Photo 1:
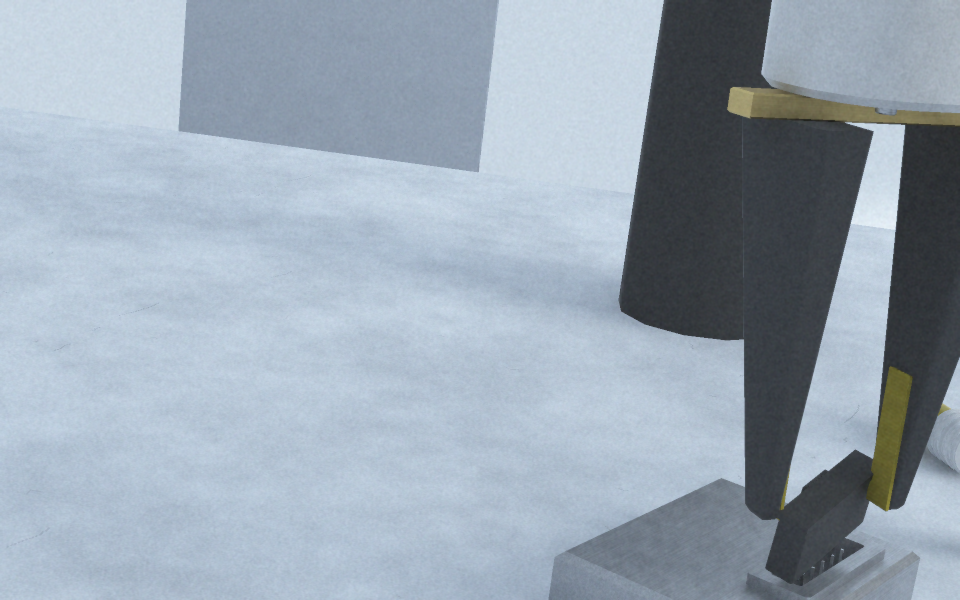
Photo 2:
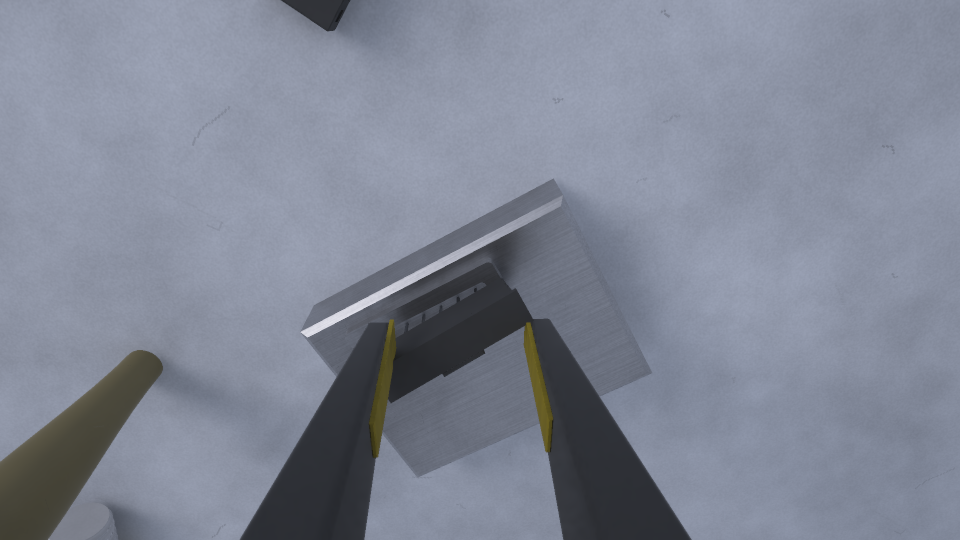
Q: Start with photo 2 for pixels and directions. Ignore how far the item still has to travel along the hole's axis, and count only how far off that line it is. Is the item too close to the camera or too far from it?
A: Too close

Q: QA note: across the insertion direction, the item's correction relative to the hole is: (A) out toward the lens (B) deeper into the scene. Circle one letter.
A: B

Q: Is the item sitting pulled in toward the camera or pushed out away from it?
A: Pulled in toward the camera, 3.9 mm.

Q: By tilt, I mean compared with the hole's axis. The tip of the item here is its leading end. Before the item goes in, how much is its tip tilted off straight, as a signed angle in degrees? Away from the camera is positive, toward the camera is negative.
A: +15°

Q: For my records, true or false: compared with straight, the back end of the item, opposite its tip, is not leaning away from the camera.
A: True

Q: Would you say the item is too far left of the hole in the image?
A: No

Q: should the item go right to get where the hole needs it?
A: no

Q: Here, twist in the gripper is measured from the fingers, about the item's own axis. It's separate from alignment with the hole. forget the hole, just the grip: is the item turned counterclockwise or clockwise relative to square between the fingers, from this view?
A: counterclockwise

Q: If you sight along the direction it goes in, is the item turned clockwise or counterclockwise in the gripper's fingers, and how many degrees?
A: Counterclockwise, 29 degrees

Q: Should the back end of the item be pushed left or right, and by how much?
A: Left, 4°
